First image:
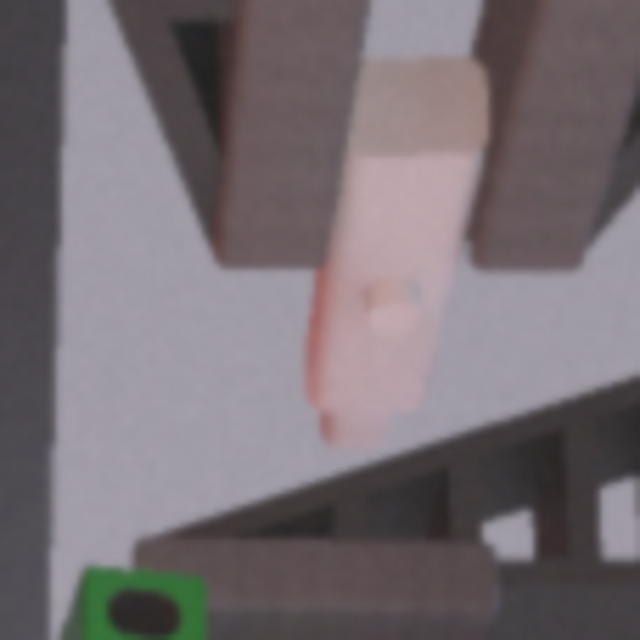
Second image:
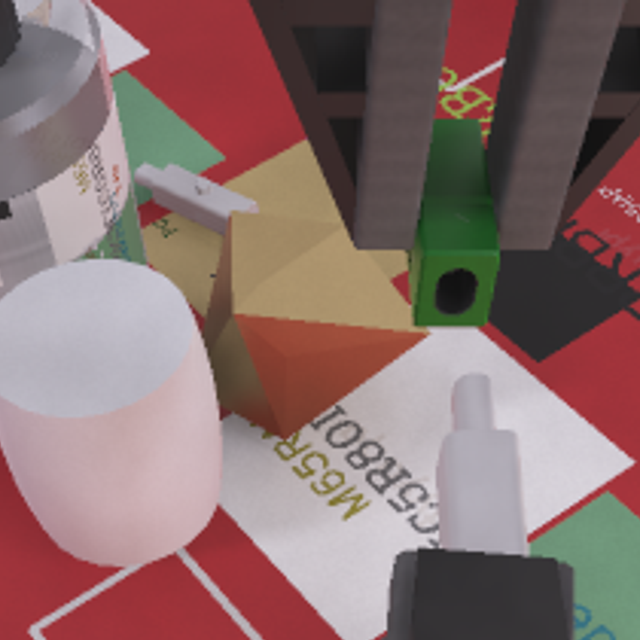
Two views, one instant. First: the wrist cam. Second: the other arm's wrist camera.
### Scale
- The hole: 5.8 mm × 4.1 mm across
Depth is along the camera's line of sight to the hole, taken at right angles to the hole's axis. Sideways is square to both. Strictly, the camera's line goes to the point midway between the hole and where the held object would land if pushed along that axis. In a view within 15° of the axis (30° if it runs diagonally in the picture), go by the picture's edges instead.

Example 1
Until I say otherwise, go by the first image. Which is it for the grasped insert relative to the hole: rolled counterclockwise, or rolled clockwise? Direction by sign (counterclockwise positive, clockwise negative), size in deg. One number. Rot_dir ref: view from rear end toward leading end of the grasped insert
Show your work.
Across its leading end, its midline runs from x=319, y=429 to x=393, y=427
Matched to the hole, that would run from x=319, y=428 to x=393, y=428
So it's rolled about 1° counterclockwise
Final answer: 1
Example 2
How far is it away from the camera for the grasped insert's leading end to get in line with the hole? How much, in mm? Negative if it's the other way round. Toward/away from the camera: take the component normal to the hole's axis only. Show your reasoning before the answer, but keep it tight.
The first image: leading end at x=356, y=428, hole at x=144, y=613
The second image: leading end at x=471, y=389, hole at x=455, y=292
Let g be the gap along the axis, d the offset away from the first image's camera, and s the offset to the right in the first image
s ≈ 8.1 mm
In the first image it looks 16.9 mm out along the axis: 0.52 g + 0.85 d - 0.04 s = 16.9
In the second image it looks 8.2 mm out along the axis: 0.65 g - 0.45 d - 0.61 s = 8.2
Solving: g = 24.1 mm, d = 5.5 mm
Final answer: -5.5
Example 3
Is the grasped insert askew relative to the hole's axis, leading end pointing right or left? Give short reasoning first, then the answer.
Leading end at x=356, y=428
30 mm back along its center line: x=414, y=111
If it were straight, that would be at x=521, y=115
The difference has a component of 98.6 px left
At about 18.15 px/mm, that's 98.6 / 18.15 = 5.4 mm
Its rear end leans asin(5.4 / 30) = 10° that way, so its leading end points right
Final answer: Right
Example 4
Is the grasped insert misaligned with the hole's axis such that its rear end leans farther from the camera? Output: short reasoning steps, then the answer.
If it were straight, the grasped insert would be seen about 38° from end-on
It's seen about 34° from end-on
Its rear end leans 38 - 34 = 4° closer to the camera, so its leading end points farther from the camera
Final answer: No
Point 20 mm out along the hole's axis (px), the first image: x=204, y=471
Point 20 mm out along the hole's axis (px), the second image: x=472, y=433
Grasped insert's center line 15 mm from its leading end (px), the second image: x=482, y=542
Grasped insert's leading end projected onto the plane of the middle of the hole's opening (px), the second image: x=449, y=212
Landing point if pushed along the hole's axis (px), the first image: x=263, y=604
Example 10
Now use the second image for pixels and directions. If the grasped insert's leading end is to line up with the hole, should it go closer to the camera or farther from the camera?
Farther
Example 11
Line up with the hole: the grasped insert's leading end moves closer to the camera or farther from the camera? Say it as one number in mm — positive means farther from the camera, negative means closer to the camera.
9.8
